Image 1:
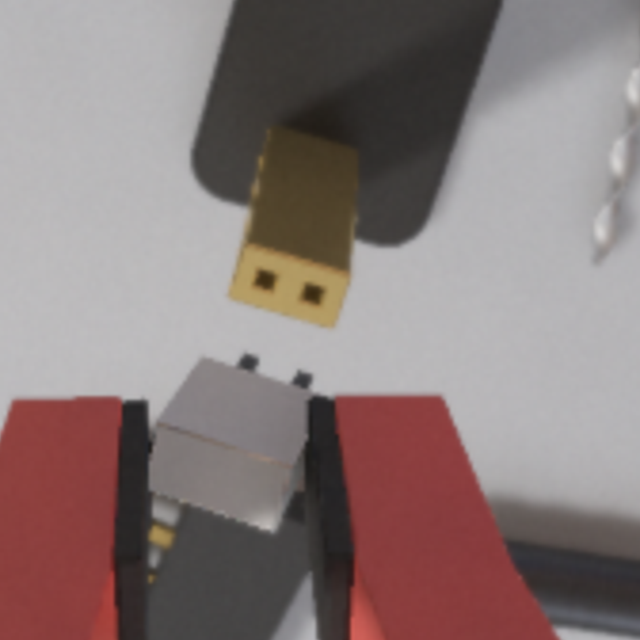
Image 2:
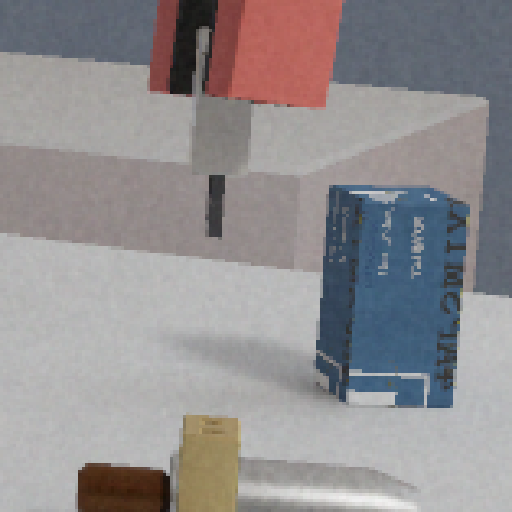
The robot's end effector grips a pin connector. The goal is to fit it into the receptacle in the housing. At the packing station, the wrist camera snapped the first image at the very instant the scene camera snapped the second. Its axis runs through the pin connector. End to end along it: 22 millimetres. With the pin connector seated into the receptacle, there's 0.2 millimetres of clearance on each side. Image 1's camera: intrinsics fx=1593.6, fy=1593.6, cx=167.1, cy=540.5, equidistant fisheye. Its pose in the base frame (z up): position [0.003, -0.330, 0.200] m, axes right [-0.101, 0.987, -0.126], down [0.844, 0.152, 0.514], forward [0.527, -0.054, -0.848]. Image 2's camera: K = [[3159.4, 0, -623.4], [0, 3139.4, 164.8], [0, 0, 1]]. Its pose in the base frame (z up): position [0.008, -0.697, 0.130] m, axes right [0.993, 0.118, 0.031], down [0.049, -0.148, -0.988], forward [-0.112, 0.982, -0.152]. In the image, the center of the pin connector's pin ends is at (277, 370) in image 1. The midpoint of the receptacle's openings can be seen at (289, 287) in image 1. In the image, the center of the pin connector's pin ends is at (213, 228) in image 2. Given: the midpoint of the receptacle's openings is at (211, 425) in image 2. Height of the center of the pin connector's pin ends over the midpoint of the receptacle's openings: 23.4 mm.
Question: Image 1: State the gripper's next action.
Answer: Tilt the pin connector's back end 9° to the right, pivoting on its tip. Twist it 3° clockwise, as seen from its back end. Move the pin connector 1.4 mm further from the camera. Then push it straight in.
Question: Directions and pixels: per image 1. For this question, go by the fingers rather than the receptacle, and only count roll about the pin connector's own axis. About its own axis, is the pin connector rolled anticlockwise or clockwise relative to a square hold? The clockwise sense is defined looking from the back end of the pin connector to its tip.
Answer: Clockwise
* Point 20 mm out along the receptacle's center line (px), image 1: (276, 369)
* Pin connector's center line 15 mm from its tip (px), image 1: (237, 439)
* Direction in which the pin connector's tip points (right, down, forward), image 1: [0.27, -0.46, 0.84]
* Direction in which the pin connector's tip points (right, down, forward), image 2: [0.01, 0.95, 0.30]
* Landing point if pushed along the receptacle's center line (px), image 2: (199, 425)
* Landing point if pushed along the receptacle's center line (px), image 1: (291, 275)
